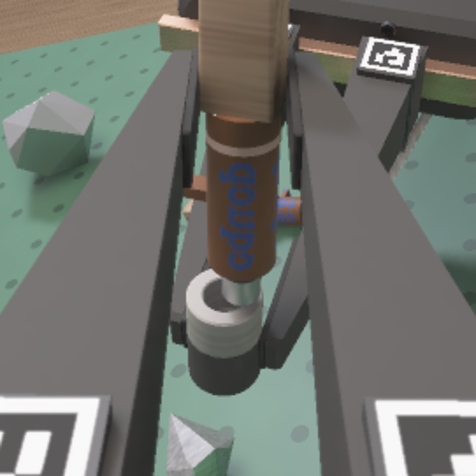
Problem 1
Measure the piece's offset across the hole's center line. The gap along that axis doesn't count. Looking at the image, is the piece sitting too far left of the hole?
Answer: No
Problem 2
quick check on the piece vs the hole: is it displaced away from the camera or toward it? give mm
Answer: toward the camera, 1.8 mm
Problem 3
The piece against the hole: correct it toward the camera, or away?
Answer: away
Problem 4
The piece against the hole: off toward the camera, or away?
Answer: toward the camera
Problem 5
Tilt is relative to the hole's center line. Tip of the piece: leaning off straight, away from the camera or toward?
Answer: Toward
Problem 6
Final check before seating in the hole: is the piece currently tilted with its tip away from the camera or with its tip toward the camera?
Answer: It is tilted with its tip 5° toward the camera.
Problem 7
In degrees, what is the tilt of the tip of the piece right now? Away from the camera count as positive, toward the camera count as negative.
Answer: -5°
